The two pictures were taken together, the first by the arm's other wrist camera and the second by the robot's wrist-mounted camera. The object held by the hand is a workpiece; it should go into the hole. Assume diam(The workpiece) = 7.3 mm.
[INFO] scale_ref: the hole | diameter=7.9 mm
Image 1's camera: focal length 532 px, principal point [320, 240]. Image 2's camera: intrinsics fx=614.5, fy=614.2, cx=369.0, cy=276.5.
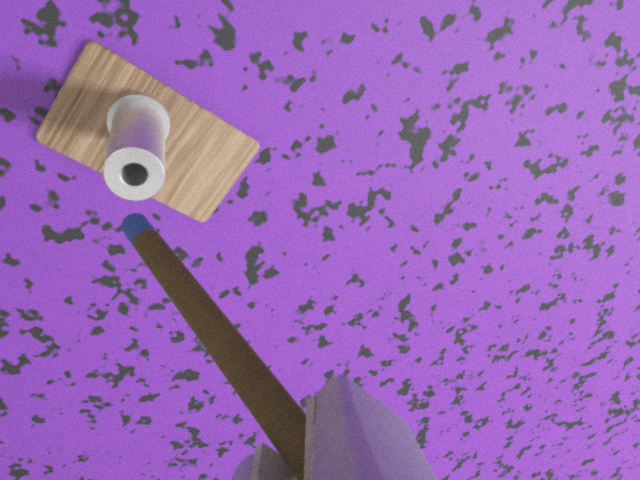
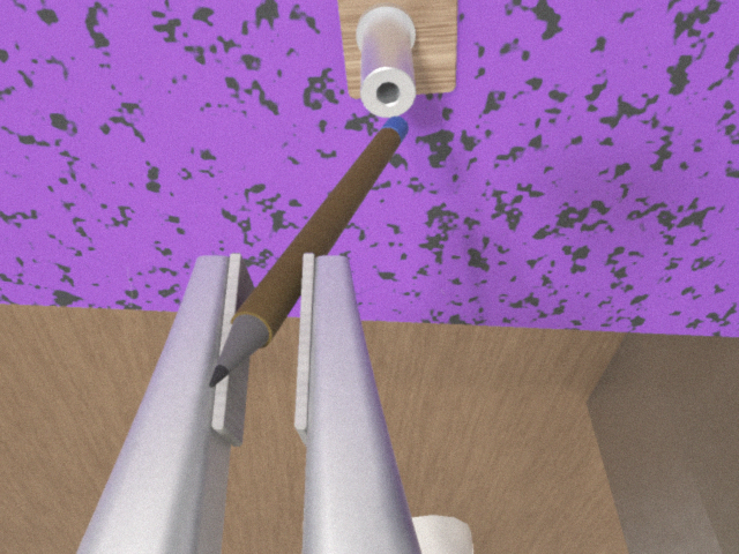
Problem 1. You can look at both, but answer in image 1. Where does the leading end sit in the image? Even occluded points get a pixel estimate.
[133, 223]
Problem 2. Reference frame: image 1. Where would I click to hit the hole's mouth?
[134, 175]
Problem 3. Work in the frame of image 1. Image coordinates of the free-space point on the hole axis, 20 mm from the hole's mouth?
[131, 207]
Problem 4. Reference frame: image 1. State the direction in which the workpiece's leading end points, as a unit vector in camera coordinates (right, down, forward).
[-0.56, -0.44, 0.70]
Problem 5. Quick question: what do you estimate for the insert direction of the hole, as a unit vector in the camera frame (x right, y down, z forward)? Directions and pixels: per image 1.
[-0.24, -0.55, 0.80]
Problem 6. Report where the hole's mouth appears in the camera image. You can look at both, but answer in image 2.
[388, 94]
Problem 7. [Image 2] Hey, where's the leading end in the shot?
[397, 126]
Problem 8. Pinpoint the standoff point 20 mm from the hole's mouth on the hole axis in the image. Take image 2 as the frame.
[389, 127]
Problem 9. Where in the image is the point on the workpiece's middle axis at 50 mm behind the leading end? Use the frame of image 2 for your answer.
[349, 193]
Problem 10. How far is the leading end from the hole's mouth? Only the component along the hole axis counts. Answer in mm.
23 mm
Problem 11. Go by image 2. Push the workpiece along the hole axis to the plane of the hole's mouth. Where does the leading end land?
[395, 87]
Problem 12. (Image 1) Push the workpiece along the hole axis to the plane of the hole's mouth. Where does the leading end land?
[136, 184]
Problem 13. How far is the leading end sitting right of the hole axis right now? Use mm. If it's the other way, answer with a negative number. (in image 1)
1
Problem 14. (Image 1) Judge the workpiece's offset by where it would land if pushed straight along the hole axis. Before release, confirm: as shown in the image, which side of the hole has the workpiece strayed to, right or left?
Right
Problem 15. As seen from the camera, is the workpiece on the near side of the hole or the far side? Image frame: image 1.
far
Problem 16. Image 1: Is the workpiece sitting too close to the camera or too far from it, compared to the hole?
Too far
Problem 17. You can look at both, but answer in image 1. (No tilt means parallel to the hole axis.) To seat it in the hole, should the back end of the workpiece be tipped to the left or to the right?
left
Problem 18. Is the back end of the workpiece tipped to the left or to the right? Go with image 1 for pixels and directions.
right
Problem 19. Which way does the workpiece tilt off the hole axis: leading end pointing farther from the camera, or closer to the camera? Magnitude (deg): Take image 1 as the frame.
farther, 7°
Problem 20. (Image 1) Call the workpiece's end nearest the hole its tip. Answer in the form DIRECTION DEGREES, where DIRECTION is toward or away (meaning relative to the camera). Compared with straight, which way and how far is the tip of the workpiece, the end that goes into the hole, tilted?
away 7
